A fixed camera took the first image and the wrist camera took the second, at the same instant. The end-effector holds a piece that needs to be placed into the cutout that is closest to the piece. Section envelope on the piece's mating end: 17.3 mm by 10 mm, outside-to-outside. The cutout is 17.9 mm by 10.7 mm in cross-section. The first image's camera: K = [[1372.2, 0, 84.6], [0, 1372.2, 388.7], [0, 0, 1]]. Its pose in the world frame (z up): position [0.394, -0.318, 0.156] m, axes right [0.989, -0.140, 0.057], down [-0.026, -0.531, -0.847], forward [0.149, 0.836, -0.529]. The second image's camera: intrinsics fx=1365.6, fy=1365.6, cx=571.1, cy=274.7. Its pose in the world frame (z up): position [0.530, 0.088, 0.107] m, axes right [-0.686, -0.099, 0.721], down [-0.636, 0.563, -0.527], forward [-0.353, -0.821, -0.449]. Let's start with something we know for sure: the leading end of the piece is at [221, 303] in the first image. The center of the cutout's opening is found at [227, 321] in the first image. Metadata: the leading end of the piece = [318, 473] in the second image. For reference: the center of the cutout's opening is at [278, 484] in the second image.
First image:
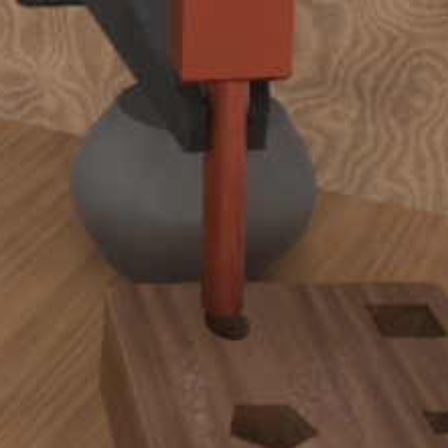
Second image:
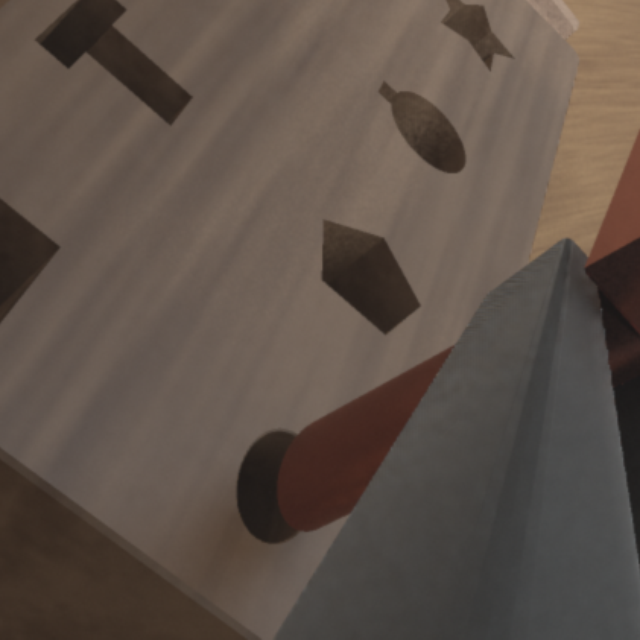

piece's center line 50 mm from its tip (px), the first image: [226, 99]
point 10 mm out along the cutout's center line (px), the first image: [231, 286]
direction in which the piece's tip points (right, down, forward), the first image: [0.02, 0.91, 0.41]
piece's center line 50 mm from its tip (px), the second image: [633, 311]
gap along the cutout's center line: 5.2 mm
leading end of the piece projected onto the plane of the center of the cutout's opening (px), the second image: [290, 493]
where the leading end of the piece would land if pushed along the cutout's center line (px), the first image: [219, 322]
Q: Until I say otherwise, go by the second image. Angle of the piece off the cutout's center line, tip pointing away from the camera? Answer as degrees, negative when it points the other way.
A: 6
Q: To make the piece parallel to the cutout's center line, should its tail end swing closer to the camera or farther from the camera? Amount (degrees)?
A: farther, 6°
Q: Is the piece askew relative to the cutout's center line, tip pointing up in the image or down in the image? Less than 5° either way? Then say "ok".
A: up
